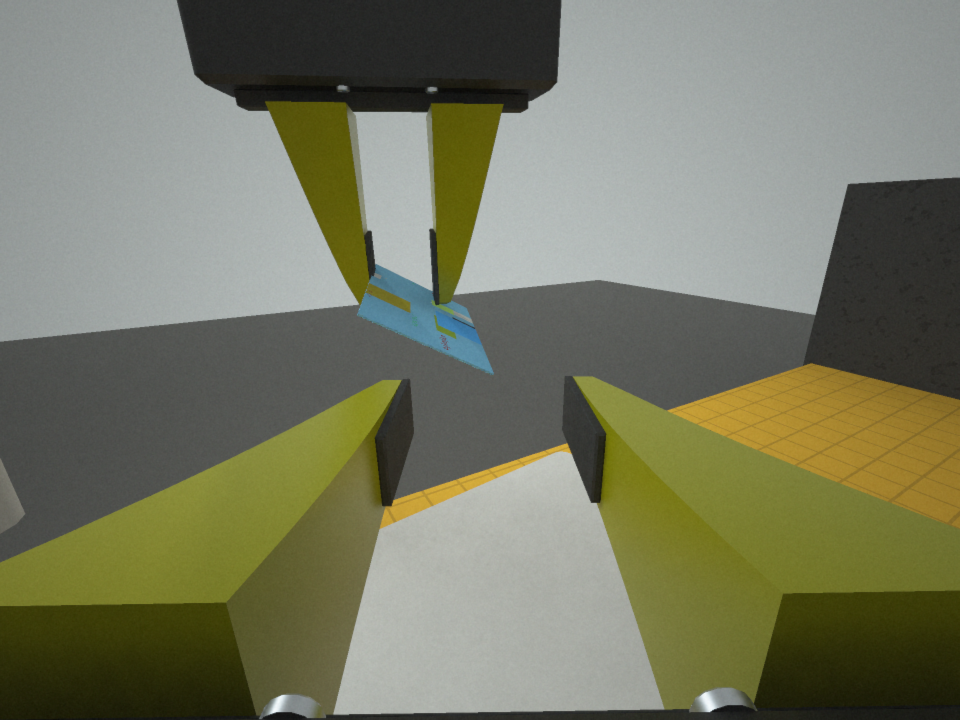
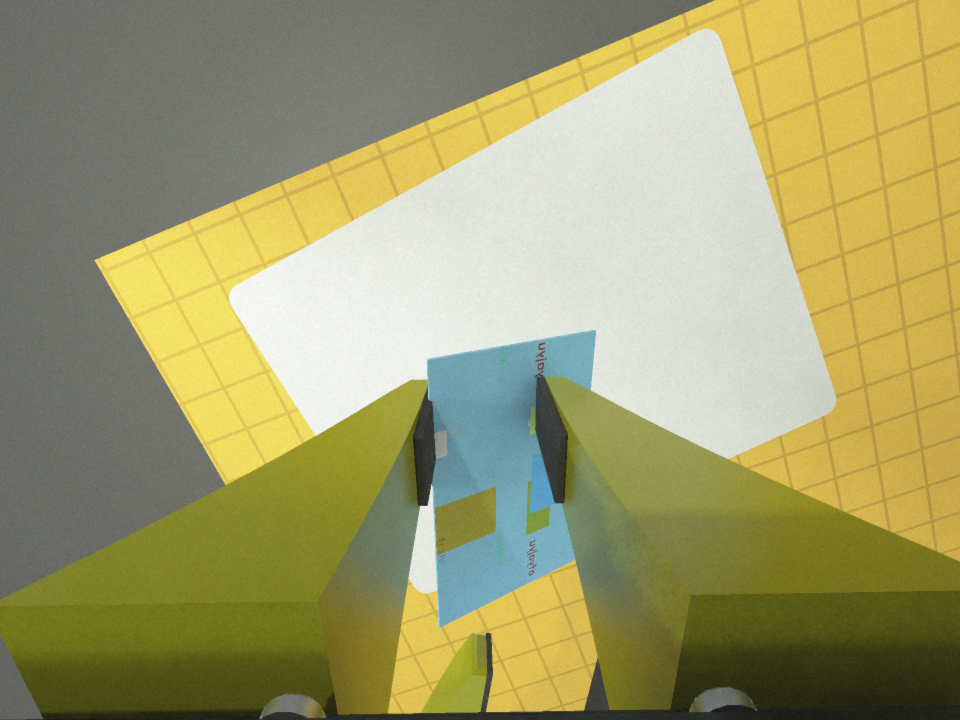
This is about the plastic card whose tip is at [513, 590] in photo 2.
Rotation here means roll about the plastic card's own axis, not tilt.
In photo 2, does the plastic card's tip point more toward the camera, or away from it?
Away
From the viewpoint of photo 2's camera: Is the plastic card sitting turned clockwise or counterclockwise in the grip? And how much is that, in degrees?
Counterclockwise, 30°
